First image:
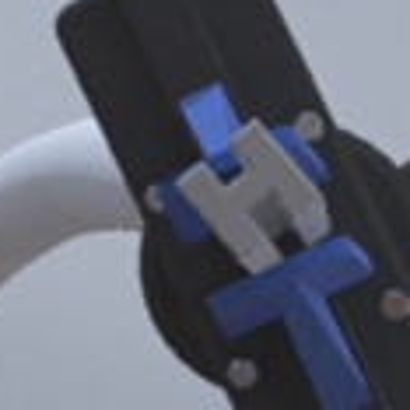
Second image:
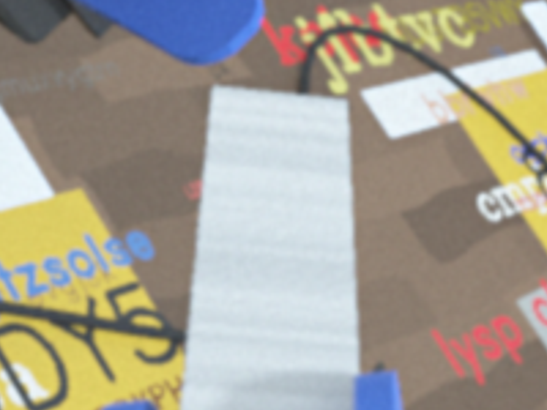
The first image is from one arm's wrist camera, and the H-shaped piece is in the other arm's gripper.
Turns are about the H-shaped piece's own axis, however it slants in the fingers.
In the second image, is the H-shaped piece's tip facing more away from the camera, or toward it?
Away

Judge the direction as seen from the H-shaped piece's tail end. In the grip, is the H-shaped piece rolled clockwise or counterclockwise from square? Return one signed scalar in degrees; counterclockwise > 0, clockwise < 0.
-14.3

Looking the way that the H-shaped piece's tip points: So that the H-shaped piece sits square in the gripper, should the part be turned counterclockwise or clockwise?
Counterclockwise

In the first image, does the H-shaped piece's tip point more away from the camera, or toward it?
Toward

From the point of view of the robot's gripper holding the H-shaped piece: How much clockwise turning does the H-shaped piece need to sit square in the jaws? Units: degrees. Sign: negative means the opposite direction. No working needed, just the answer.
-14.3
